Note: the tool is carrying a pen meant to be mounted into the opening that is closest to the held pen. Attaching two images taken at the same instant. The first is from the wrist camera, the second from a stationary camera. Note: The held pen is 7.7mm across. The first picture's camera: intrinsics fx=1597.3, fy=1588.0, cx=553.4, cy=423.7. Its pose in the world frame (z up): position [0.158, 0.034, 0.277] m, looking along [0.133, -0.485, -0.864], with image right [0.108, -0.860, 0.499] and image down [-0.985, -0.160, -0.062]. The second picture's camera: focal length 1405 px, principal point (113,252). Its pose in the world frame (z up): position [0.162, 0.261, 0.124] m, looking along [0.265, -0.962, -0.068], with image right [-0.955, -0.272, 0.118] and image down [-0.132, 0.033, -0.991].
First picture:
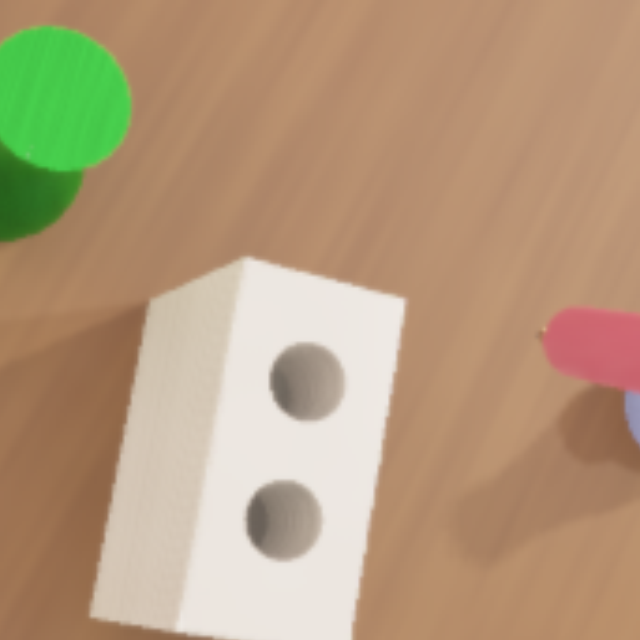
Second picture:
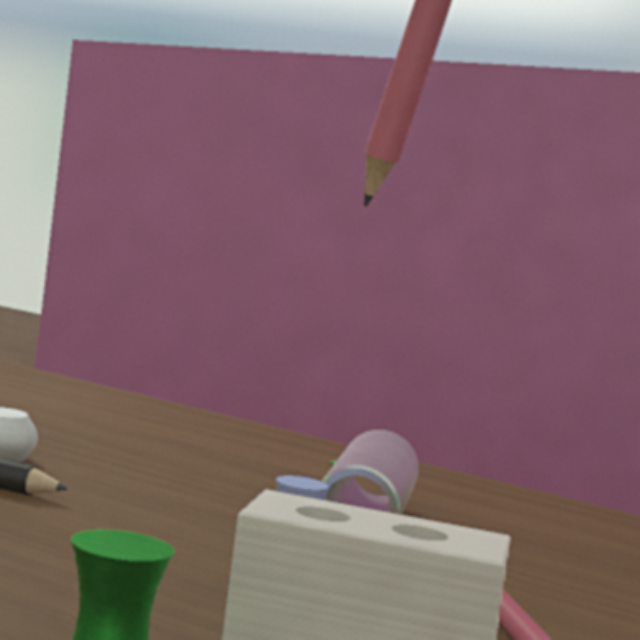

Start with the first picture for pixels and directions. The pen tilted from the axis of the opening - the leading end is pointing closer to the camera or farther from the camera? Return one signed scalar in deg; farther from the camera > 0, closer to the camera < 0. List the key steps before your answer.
Leading end at (540,335)
20 mm back along its center line: (607,347)
If it were straight, that would be at (635,313)
The difference has a component of 31.9 px closer to the camera
At about 8.16 px/mm, that's 31.9 / 8.16 = 3.9 mm
Its rear end leans asin(3.9 / 20) = 11° that way, so its leading end points farther from the camera
=> 11
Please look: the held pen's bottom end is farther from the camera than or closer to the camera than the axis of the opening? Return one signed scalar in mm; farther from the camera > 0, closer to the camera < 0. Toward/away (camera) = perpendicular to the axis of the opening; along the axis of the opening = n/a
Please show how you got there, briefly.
The first picture: leading end at (540,335), opening at (308,382)
The second picture: leading end at (365,206), opening at (323,514)
Let g be the gap along the axis, d the offset away from the first picture's camera, and s the offset downward in the first picture
s ≈ 0.7 mm
In the first picture it looks 26.7 mm out along the axis: 0.37 g + 0.93 d = 26.7
In the second picture it looks 67.3 mm out along the axis: 0.97 g + 0.22 d + 0.06 s = 67.3
Solving: g = 69.1 mm, d = 1.2 mm
=> 1.2
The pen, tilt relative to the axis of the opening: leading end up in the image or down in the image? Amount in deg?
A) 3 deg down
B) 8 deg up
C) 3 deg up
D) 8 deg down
B
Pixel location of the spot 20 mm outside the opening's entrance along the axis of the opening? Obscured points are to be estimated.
(360,369)
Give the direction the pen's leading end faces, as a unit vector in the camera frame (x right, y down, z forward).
[-0.35, -0.11, 0.93]
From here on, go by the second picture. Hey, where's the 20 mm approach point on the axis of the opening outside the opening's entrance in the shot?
(334,425)
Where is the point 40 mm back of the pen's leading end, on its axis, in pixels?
(423,29)
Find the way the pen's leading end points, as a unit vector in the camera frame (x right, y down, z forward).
[-0.27, 0.93, 0.24]
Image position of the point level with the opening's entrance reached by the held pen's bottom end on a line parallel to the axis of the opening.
(325,512)
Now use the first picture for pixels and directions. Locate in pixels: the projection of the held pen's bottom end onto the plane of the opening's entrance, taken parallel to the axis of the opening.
(316,385)
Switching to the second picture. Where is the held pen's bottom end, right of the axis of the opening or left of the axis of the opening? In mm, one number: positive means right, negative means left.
0.4
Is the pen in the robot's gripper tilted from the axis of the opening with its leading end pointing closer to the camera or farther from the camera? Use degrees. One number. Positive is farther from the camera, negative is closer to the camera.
9
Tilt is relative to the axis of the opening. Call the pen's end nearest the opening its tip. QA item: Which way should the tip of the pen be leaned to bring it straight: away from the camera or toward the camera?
The tip should be leaned 9° toward the camera.
